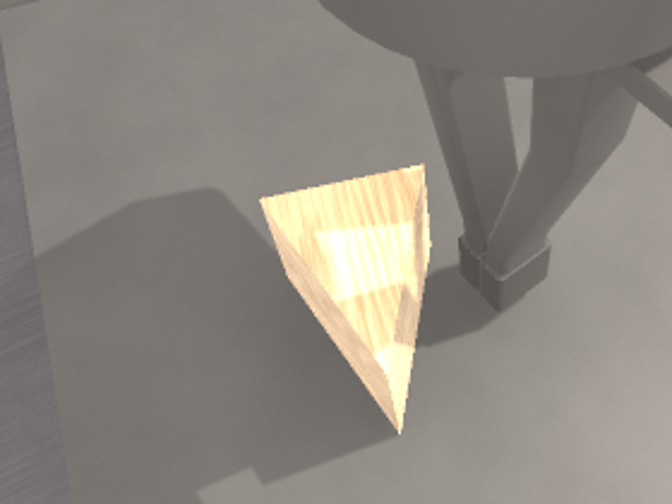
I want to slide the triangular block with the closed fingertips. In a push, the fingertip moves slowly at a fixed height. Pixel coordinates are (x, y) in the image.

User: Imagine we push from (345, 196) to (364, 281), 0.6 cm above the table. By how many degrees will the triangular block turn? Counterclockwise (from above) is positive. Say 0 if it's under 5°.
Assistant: 0
